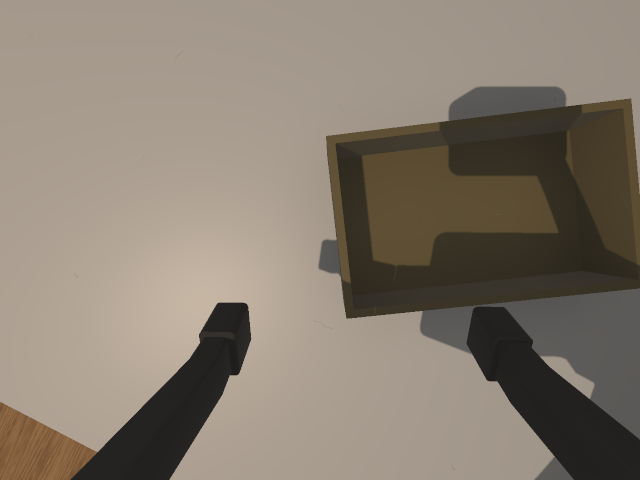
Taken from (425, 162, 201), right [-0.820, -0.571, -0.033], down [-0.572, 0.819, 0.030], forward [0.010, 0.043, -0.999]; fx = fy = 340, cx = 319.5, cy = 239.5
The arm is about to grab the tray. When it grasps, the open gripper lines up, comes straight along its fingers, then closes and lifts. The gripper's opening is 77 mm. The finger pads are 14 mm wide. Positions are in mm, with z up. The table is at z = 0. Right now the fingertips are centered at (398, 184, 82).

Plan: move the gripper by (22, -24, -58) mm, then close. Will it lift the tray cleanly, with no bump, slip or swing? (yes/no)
yes

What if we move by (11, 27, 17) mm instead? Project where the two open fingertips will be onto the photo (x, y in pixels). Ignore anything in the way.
(160, 388) and (411, 394)

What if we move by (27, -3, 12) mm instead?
(177, 277) and (419, 281)
